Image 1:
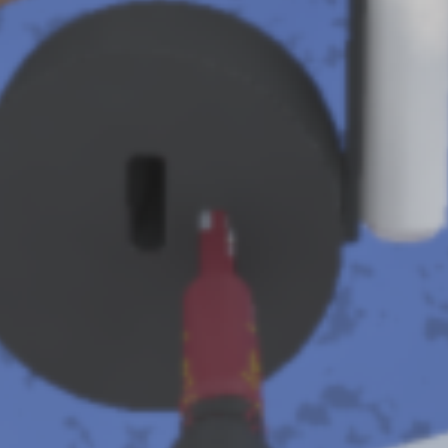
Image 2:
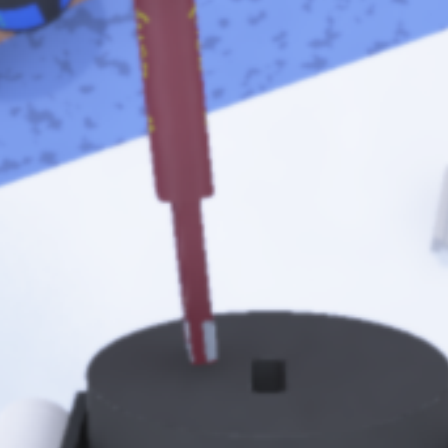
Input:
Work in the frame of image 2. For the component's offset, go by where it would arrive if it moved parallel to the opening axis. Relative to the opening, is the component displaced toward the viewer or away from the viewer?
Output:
Away from the viewer

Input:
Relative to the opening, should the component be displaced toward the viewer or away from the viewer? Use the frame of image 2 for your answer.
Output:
Toward the viewer

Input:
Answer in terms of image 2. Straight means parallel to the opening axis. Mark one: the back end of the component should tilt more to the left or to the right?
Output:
right

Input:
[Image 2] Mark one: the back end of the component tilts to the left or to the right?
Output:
left

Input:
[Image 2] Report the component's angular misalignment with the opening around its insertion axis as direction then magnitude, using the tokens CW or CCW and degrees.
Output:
CCW 8

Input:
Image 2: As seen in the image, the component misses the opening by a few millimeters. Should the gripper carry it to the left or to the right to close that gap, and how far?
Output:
To the right, 8 mm

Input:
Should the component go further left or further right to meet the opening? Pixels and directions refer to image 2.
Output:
right

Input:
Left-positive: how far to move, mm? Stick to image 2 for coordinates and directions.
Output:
-8 mm
